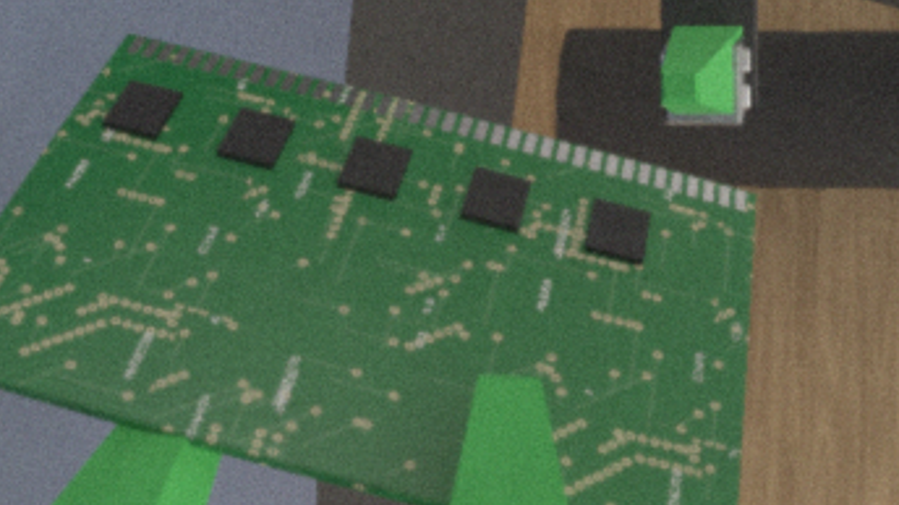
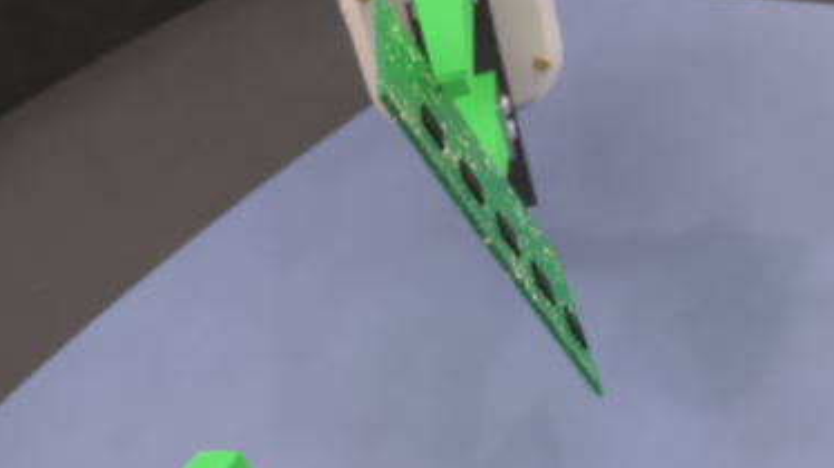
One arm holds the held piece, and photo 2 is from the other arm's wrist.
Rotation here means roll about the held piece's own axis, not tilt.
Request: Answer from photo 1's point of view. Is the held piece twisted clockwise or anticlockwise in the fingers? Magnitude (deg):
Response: 16.8° clockwise
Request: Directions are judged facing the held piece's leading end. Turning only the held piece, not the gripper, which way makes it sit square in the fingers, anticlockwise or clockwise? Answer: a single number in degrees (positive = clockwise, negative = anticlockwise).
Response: 16.8
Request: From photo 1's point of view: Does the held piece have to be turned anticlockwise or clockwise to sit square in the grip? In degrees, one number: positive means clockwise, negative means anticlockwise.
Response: -16.8
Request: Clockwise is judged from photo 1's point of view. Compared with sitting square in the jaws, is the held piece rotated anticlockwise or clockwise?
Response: Clockwise
